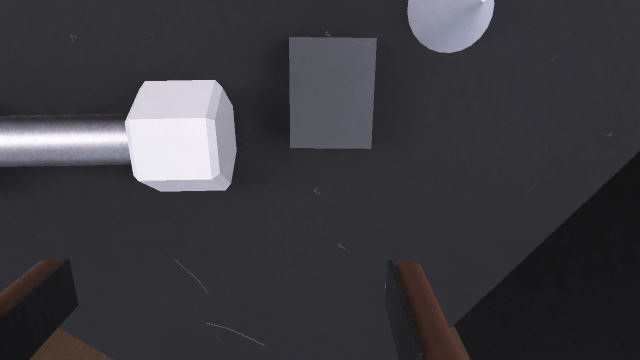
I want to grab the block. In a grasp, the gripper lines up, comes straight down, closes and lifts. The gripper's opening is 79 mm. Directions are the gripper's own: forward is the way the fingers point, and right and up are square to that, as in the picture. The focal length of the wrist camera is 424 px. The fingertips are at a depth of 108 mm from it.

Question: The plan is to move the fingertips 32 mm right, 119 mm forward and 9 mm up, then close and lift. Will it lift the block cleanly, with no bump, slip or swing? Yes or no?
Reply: Yes

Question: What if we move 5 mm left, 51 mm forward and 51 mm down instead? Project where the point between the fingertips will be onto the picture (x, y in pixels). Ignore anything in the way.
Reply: [250, 322]

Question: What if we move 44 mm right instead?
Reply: [405, 282]

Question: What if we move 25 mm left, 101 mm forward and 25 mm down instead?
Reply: [222, 214]

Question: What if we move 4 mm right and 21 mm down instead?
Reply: [251, 350]
